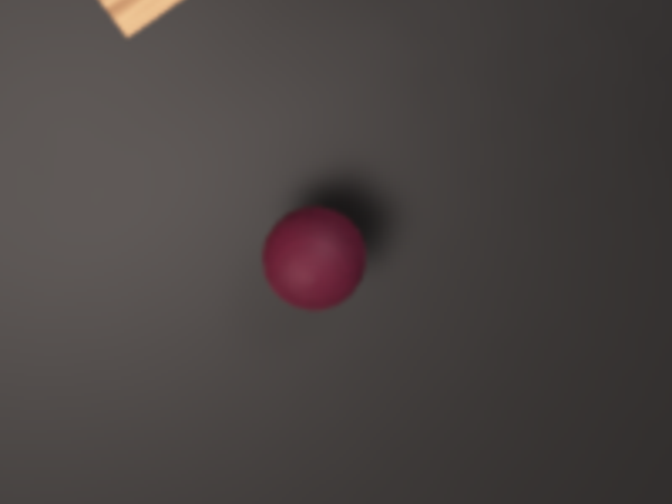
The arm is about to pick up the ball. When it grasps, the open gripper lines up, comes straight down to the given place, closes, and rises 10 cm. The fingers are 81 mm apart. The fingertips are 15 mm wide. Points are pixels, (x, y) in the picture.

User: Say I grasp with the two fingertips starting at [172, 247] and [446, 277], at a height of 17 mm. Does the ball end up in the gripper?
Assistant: Yes
